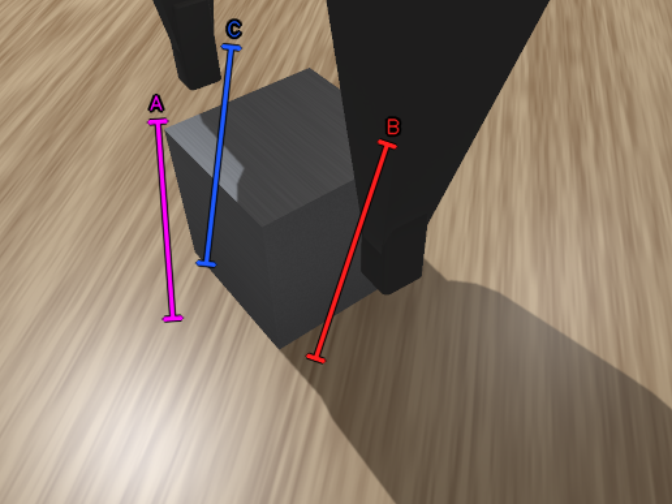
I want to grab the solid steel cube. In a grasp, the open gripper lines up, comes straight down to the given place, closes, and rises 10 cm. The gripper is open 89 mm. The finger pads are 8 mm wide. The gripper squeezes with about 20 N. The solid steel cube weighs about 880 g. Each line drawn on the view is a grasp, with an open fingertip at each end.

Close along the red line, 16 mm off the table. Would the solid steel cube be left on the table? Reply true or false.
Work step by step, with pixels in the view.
Open fingertips: [315, 358] and [387, 144]
Way in: clear.
The fingers overlap it by 32 mm from their tips.
They meet a corner or a slope.
That's too steep for friction to hold.
Answer: true
